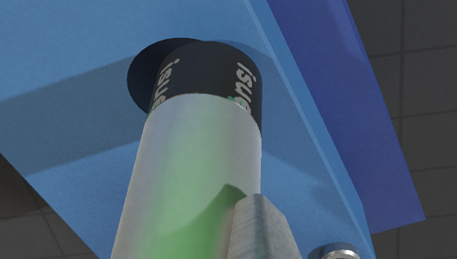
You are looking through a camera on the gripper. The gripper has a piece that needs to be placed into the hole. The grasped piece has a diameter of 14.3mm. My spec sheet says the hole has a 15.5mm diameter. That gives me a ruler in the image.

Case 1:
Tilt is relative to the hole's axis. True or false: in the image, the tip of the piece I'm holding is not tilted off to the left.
True

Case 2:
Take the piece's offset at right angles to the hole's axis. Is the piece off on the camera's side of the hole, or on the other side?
the camera's side

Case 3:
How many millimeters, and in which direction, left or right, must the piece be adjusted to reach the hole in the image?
3.7 mm, left
